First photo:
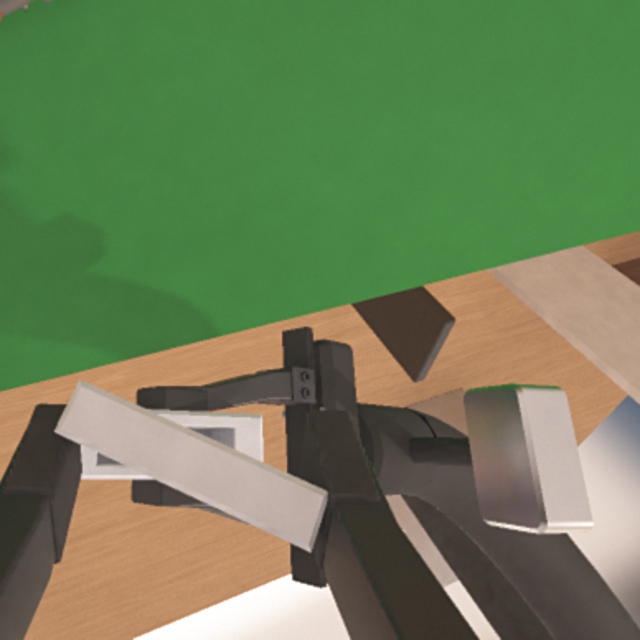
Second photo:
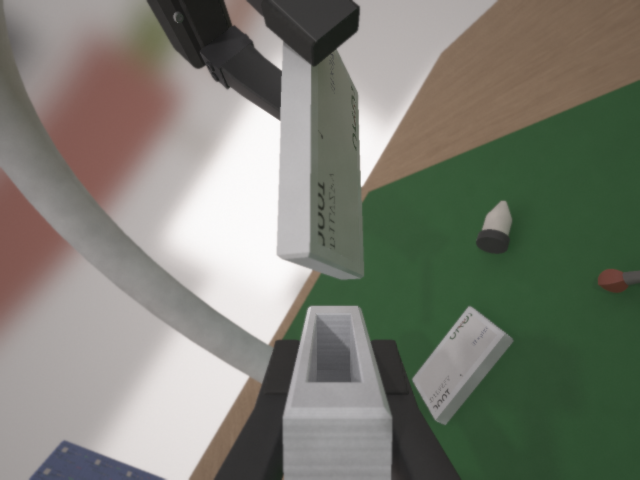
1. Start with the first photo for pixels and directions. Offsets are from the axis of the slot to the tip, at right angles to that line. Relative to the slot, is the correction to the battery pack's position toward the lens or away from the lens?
Away from the lens

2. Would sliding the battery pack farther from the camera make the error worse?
No

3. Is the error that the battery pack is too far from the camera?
No

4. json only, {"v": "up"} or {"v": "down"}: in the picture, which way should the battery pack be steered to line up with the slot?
{"v": "up"}

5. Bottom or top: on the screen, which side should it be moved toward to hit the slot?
top

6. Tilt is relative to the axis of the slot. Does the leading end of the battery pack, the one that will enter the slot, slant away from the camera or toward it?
away

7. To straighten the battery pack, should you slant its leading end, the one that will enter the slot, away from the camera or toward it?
toward

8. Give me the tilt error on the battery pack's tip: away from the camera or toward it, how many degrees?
Away from the camera, 20.2°

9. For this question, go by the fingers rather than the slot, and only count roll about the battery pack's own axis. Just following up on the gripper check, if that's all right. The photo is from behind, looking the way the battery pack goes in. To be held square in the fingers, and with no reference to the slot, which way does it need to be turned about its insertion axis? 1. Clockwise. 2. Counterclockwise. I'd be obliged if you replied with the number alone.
2

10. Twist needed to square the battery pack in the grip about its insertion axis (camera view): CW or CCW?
CCW

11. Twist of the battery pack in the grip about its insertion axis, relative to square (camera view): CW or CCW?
CW

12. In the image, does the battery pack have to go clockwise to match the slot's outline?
No.

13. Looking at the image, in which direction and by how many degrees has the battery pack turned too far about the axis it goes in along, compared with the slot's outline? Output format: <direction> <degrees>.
clockwise 22.0

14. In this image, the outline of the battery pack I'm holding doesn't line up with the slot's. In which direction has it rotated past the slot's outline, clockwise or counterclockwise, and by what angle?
Clockwise, 22.0°.
